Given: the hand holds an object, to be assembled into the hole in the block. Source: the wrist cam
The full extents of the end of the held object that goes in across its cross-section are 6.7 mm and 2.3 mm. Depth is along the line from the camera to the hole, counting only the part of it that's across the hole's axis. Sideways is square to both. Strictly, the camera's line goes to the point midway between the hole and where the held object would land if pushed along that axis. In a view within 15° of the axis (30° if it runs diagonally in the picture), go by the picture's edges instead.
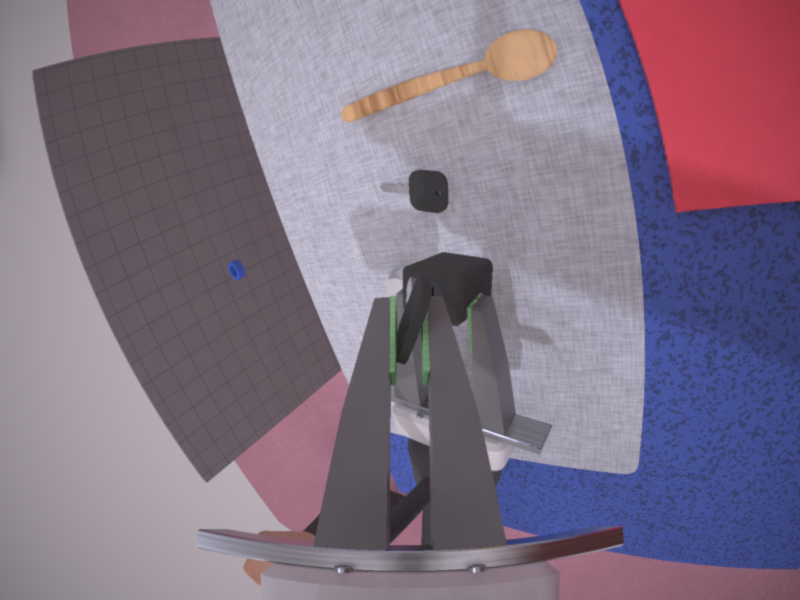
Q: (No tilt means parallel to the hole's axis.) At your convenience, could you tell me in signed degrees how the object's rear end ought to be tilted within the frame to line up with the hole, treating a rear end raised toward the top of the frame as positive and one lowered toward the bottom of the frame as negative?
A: +18°
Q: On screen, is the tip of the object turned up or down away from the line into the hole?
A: up
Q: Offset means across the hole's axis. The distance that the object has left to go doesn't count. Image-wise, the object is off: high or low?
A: High
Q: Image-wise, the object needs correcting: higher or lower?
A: Lower
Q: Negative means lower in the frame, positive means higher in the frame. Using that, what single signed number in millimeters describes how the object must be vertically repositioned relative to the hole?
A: -8.8 mm
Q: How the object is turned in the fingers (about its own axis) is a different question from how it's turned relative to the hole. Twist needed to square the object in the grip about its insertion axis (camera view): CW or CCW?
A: CCW
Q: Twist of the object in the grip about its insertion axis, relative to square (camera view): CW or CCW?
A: CW
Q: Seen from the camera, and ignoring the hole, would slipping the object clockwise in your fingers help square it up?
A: No
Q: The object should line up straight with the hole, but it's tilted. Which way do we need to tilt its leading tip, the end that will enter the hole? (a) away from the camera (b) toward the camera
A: b
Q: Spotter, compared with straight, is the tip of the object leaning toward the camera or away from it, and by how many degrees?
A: Away from the camera, 30°
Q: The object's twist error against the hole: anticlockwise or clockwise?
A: The twist error is clockwise.
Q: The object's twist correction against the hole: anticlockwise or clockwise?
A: The twist correction is anticlockwise.
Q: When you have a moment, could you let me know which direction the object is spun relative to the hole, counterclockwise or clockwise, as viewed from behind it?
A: Clockwise
